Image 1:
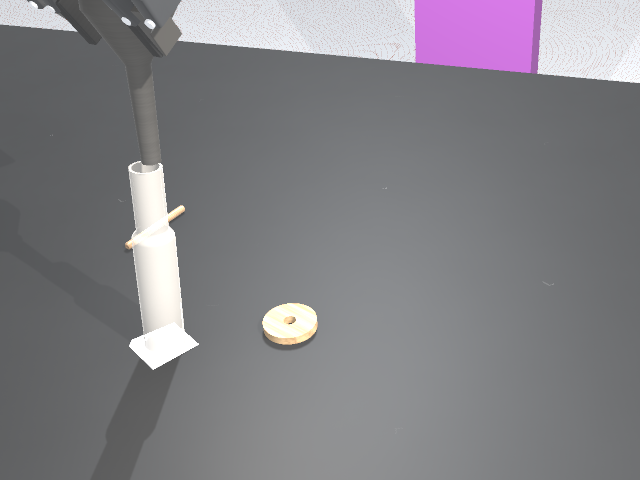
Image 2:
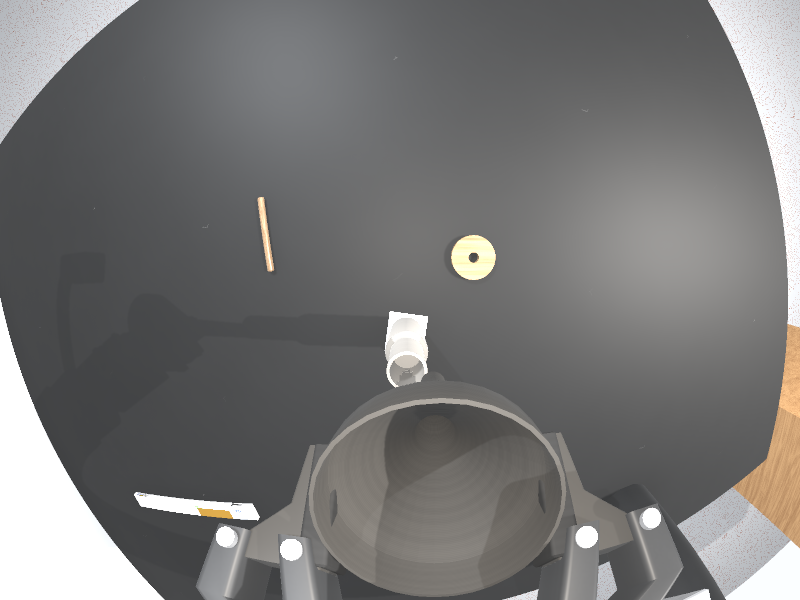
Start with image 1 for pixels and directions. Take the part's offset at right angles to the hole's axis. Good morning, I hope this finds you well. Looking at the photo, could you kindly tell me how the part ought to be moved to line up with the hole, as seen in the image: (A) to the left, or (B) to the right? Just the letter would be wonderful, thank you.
A
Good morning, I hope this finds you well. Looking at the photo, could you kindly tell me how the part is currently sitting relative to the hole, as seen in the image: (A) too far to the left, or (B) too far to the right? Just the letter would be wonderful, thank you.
B
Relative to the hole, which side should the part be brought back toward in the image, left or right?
Left
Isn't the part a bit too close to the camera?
Yes
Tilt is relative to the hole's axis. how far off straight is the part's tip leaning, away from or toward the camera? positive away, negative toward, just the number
-3°
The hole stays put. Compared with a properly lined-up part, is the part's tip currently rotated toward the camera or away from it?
The tip is rotated 3° toward the camera.
